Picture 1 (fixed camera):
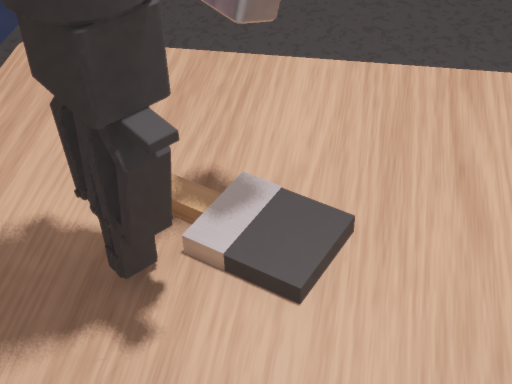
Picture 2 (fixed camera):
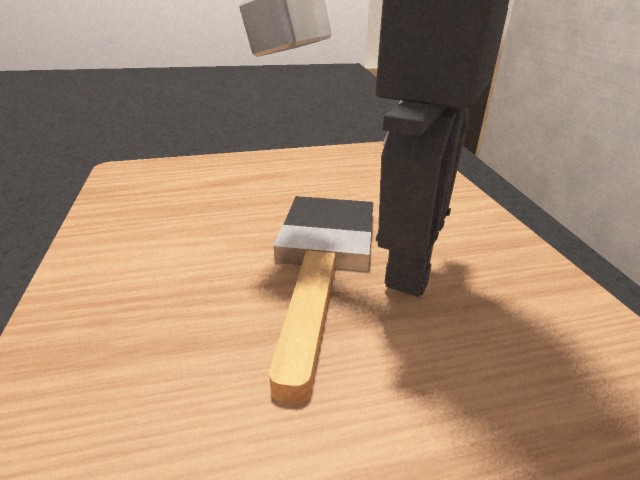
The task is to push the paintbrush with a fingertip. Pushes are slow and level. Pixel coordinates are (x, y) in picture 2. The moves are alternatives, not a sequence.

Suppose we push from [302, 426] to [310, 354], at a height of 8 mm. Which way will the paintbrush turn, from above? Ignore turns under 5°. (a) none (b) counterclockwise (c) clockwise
a

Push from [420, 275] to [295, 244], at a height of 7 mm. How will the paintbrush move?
It slides, and turns counterclockwise by about 10° (seen from above).

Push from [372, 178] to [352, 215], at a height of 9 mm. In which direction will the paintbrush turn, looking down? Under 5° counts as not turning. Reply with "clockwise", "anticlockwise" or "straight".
straight
